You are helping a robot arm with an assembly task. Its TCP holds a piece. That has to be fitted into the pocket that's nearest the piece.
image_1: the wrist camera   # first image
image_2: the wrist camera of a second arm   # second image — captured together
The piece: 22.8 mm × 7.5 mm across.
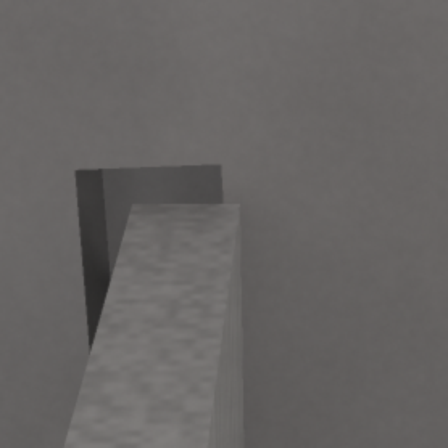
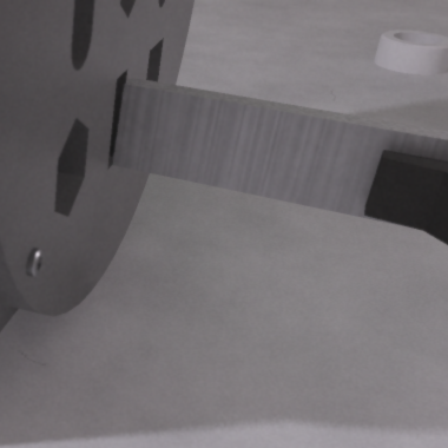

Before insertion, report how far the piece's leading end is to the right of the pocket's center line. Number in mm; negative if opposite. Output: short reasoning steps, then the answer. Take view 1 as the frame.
Tip at (190, 348), pocket at (159, 334)
Gap along the axis ≈ 0.5 mm
Pushed straight in, it lands at (190, 345)
Its miss has a component of 32.7 px to the right
Scale that way ≈ 13.88 px/mm
Offset = 32.7 / 13.88 = 2.4 mm
=> 2.4
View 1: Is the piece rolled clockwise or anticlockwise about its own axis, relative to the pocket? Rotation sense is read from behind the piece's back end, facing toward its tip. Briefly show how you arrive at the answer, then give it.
Across its tip, its midline runs from (137, 348) to (242, 348)
Matched to the pocket, that would run from (137, 350) to (242, 346)
So it's rolled about 2° clockwise
=> Clockwise
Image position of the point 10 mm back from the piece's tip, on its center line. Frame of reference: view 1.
(178, 417)
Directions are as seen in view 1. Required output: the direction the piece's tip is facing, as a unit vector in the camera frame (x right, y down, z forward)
[0.00, -0.27, 0.96]
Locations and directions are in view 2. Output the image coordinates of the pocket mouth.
(117, 120)
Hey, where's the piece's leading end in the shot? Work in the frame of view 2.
(121, 121)
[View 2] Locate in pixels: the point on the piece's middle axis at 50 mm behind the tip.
(311, 157)
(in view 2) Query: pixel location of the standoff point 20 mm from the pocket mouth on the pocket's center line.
(190, 132)
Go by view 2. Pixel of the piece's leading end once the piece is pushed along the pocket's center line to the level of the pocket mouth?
(119, 121)
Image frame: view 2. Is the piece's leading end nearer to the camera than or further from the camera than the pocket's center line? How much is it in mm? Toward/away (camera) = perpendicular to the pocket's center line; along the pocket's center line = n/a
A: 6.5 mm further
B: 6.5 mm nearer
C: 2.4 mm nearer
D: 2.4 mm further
D
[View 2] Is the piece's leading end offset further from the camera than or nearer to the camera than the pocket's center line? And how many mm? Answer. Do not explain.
Further, 2.4 mm
